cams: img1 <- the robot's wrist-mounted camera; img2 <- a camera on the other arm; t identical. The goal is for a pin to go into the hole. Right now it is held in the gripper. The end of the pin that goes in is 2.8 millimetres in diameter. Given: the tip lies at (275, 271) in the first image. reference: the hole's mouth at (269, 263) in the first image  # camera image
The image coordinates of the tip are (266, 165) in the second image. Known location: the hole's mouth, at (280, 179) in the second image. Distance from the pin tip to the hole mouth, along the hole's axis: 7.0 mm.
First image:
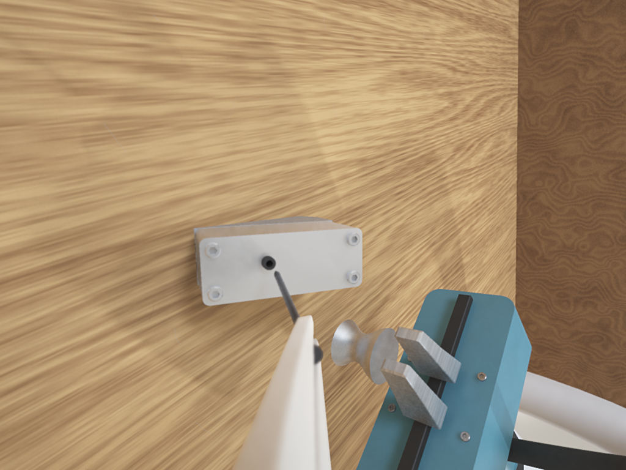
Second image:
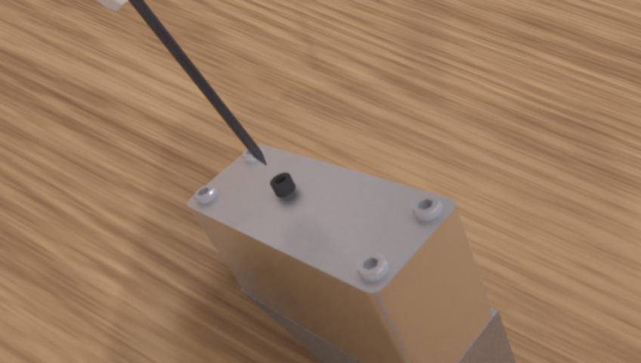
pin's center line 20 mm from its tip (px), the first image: (283, 288)
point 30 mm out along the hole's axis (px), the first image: (288, 279)
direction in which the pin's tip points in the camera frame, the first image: [-0.25, -0.25, 0.94]
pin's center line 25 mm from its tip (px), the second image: (209, 92)
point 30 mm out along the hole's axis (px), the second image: (231, 87)
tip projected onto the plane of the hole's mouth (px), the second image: (277, 184)
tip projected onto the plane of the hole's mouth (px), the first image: (271, 267)
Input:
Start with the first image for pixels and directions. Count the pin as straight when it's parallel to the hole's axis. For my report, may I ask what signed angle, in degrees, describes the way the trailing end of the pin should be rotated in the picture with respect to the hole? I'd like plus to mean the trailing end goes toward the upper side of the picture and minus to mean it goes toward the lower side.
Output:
+6.9°
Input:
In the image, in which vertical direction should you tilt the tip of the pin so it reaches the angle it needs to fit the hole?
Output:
Down
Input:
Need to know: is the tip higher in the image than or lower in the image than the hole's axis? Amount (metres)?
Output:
lower, 0.002 m
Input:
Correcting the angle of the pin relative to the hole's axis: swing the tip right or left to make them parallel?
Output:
left
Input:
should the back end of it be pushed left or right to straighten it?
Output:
right
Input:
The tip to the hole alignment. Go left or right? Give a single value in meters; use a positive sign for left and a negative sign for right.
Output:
+0.001
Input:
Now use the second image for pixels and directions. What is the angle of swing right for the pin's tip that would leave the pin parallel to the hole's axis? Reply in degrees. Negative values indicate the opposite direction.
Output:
-8.9
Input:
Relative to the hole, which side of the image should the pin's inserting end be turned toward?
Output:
Left
